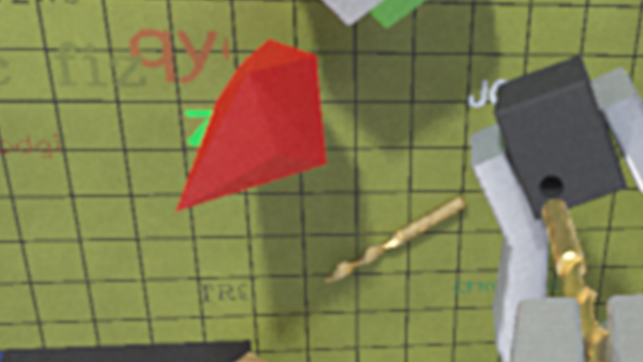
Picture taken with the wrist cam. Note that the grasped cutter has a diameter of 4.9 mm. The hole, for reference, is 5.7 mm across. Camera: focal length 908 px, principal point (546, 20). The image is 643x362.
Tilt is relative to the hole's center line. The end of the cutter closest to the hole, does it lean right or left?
It leans left.
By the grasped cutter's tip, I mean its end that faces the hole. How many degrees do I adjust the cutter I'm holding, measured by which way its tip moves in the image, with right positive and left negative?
5°
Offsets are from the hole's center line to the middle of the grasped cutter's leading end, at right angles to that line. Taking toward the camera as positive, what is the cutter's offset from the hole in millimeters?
5.9 mm
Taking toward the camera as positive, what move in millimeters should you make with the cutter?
-5.9 mm
